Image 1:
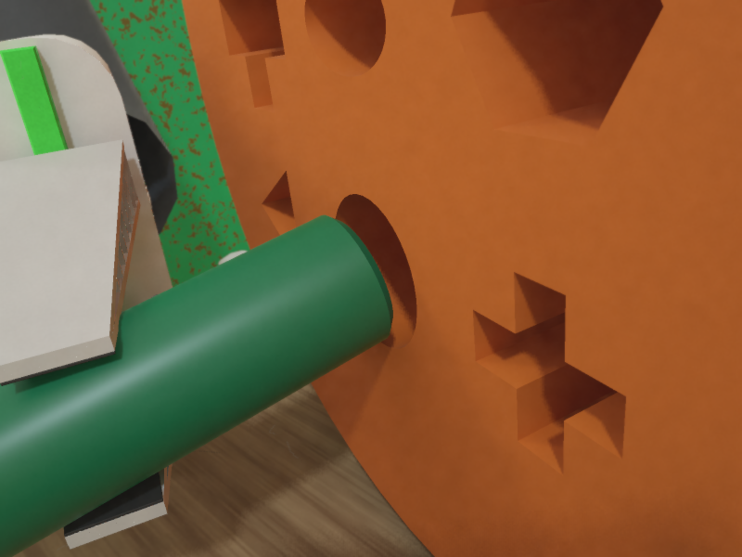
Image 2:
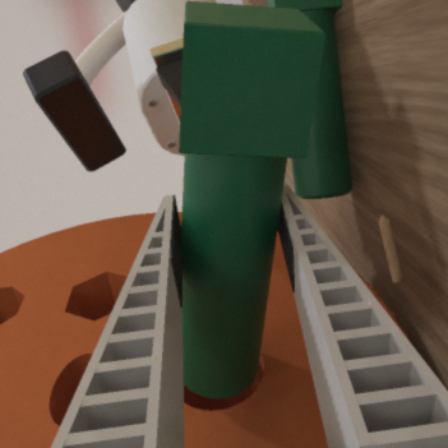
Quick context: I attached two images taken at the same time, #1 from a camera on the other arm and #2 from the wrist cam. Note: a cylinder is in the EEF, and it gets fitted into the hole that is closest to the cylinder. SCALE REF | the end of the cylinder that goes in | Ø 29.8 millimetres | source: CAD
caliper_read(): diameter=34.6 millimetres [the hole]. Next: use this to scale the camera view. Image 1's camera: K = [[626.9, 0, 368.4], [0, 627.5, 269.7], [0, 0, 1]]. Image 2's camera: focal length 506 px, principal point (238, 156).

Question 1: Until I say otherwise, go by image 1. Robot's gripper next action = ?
Tilt the cylinder's back end 9° toward the top of the picture and 5° nearer to the camera, pivoting on its leading end. Then push it straight in.
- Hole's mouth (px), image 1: (372, 272)
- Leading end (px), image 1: (359, 274)
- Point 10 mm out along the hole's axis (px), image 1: (330, 286)
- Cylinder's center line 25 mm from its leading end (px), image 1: (255, 329)
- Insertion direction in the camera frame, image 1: [0.86, -0.29, 0.41]
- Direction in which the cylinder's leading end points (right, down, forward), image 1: [0.83, -0.45, 0.32]
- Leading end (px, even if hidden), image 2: (216, 367)
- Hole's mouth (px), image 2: (217, 368)
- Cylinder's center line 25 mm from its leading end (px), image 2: (221, 313)
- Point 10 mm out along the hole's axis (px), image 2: (213, 348)
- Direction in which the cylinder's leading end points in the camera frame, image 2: [-0.08, 0.90, 0.42]
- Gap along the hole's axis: 0.2 cm
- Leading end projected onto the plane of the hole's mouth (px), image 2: (217, 371)
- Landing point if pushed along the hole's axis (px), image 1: (368, 270)

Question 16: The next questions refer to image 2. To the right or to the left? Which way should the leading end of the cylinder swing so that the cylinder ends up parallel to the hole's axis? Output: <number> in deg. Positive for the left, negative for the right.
-10

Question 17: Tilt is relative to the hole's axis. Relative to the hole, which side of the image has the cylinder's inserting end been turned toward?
Left
